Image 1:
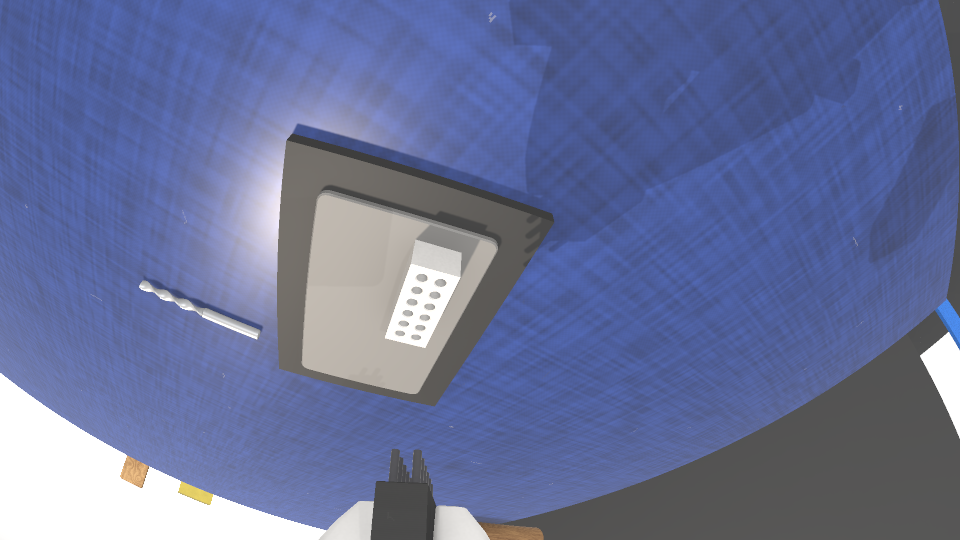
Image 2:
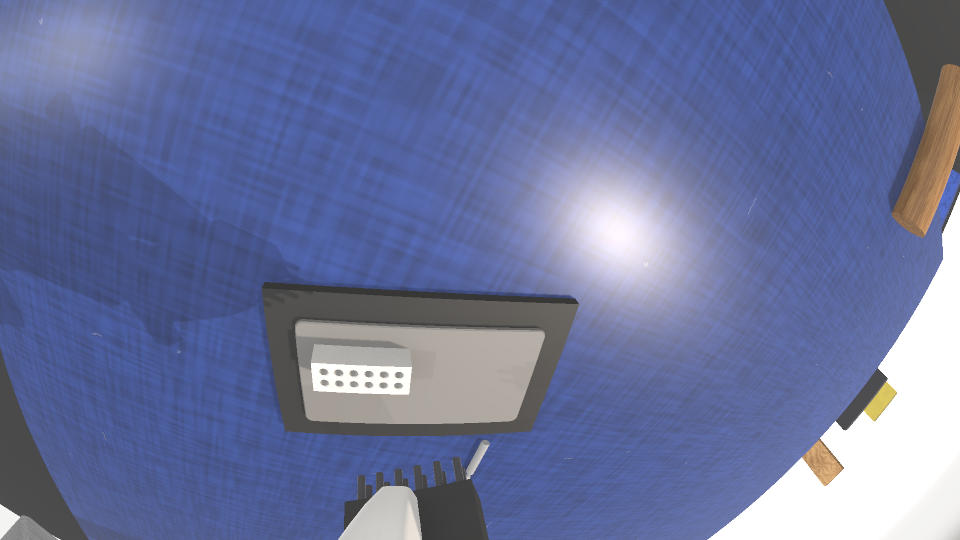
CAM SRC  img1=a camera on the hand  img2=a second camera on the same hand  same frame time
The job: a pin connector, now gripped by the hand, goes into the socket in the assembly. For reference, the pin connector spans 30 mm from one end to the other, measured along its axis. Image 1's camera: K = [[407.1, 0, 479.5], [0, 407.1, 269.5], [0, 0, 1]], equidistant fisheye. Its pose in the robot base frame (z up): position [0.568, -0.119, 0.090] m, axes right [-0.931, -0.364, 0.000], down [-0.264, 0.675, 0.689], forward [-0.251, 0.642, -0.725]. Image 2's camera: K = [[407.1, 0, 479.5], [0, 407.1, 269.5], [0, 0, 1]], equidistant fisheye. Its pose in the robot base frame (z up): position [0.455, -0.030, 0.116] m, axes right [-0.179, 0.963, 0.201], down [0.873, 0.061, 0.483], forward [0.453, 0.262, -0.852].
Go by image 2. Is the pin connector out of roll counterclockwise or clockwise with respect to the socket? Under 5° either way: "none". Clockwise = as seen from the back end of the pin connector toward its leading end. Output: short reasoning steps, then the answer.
Across its leading end, its midline runs from [365, 481] to [458, 463]
Matched to the socket, that would run from [361, 472] to [459, 473]
So it's rolled about 21° counterclockwise
Answer: counterclockwise

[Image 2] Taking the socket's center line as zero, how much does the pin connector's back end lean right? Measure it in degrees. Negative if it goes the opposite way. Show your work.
Leading end at [410, 473]
10 mm back along its center line: [413, 506]
If it were straight, that would be at [414, 506]
The difference has a component of 1.3 px left
At about 4.11 px/mm, that's 1.3 / 4.11 = 0.3 mm
Its back end leans asin(0.3 / 10) = 2° that way, so its leading end points right
Answer: -2

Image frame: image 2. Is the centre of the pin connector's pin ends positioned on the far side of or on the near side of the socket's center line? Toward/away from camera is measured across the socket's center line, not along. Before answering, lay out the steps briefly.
Image 2: leading end at [410, 473], socket at [361, 379]
Image 1: leading end at [414, 469], socket at [418, 310]
Let g be the gap along the axis, d the offset away from image 2's camera, and s the offset to the right in image 2
s ≈ 13.4 mm
In image 2 it looks 24.3 mm out along the axis: 0.7 g + 0.71 d - 0.05 s = 24.3
In image 1 it looks 3.5 mm across the axis (right is positive): -0.99 d - 0.13 s = 3.5
Solving: g = 41.0 mm, d = -5.3 mm
Answer: near side

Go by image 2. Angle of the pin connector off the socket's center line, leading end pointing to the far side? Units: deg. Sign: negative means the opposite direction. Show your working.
Leading end at [410, 473]
10 mm back along its center line: [413, 506]
If it were straight, that would be at [414, 506]
The difference has a component of 0.2 px to the near side
At about 1.85 px/mm, that's 0.2 / 1.85 = 0.1 mm
Its back end leans asin(0.1 / 10) = 1° that way, so its leading end points to the far side
Answer: 1

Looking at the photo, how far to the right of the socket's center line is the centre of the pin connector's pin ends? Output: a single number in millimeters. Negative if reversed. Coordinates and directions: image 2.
13.4

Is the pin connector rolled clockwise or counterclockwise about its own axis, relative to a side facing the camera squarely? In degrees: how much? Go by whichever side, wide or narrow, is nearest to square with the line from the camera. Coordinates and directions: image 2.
16° counterclockwise

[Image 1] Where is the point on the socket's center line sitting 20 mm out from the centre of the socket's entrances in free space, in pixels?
[411, 371]

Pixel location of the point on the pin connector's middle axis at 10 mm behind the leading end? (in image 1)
[412, 506]

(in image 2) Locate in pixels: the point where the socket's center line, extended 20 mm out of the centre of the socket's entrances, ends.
[360, 425]

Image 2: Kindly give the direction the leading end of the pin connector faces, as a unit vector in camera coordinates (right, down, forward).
[-0.17, -0.47, 0.86]

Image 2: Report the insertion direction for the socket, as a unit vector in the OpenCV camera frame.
[-0.20, -0.48, 0.85]

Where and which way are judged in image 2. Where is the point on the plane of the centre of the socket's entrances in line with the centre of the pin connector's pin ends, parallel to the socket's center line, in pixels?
[400, 368]

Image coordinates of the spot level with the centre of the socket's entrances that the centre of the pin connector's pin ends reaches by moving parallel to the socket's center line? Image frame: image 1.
[426, 341]

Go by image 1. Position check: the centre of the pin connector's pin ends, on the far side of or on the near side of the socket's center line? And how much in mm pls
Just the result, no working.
14.0 mm to the far side

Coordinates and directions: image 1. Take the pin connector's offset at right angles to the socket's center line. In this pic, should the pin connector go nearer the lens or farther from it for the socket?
Nearer
